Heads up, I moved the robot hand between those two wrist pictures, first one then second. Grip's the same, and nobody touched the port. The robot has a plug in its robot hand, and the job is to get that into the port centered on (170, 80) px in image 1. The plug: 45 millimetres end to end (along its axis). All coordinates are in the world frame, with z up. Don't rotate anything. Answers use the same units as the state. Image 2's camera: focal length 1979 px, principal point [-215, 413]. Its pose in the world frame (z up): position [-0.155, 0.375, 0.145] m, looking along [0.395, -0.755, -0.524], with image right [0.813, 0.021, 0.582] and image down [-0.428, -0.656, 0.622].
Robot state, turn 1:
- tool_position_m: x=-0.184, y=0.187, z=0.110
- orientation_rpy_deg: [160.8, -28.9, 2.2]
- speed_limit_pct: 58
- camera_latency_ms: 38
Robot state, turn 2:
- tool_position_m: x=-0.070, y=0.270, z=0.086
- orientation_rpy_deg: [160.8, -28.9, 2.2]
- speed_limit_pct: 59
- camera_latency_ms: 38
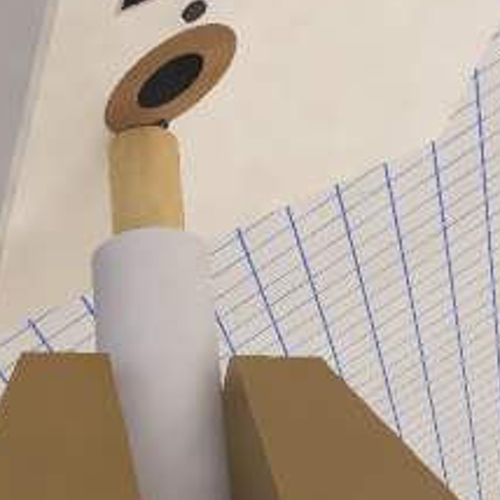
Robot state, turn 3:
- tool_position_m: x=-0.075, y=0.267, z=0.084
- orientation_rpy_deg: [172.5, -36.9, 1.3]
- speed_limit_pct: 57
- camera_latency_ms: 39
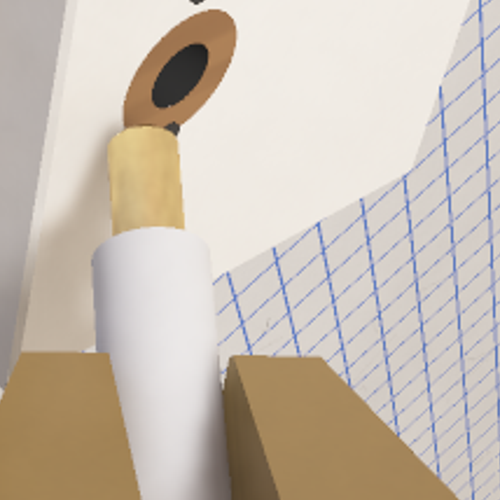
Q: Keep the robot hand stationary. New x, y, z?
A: x=-0.075, y=0.267, z=0.084
